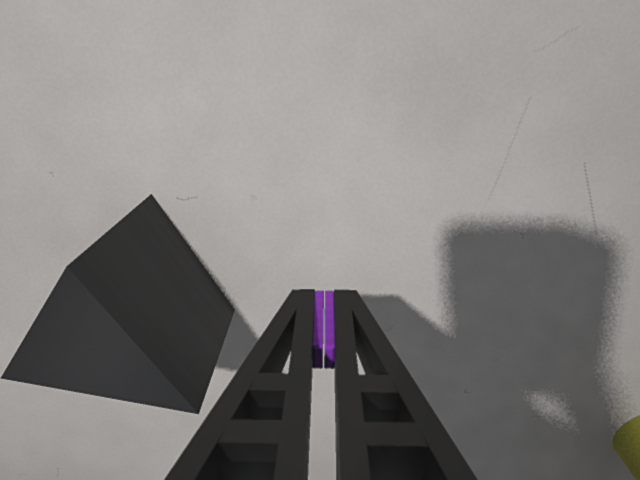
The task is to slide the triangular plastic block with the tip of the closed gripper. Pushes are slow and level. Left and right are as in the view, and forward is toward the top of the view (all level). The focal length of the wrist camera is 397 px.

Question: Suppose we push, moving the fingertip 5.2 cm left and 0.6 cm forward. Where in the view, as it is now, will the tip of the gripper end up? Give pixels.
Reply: (55, 270)

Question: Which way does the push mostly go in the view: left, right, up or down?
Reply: left

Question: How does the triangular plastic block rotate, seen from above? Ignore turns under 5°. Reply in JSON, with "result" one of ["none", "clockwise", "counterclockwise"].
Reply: {"result": "counterclockwise"}

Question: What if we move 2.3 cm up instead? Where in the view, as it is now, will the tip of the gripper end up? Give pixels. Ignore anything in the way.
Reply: (323, 388)

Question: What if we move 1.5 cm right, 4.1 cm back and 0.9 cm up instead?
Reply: (388, 473)
